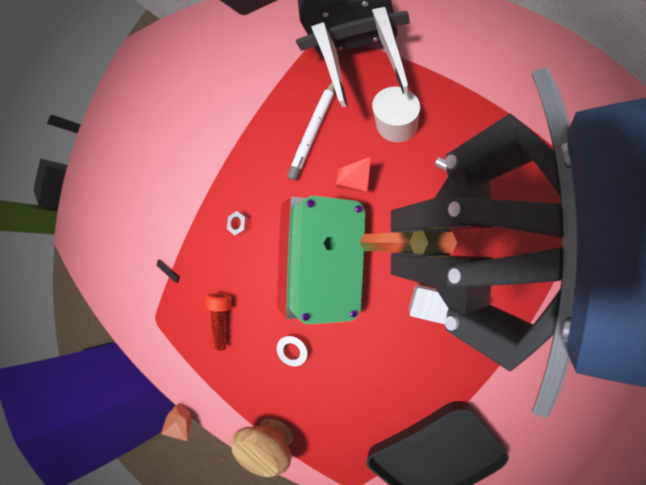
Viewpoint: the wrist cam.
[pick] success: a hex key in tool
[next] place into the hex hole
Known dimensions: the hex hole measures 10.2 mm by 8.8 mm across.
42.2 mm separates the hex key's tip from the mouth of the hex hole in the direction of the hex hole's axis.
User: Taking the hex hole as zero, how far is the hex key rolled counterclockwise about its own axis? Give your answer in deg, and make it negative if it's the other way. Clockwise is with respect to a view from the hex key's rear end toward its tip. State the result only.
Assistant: 3

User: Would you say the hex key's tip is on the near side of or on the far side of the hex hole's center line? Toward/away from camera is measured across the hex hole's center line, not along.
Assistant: Far side

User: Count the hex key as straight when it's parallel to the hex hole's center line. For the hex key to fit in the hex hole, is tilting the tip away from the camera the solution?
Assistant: Yes

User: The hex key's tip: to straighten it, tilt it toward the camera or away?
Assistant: Away, by 4°.
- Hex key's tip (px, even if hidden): [366, 242]
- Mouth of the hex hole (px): [330, 243]
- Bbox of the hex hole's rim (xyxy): [323, 236, 336, 250]
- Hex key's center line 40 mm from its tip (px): [425, 242]
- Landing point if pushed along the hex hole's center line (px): [334, 242]
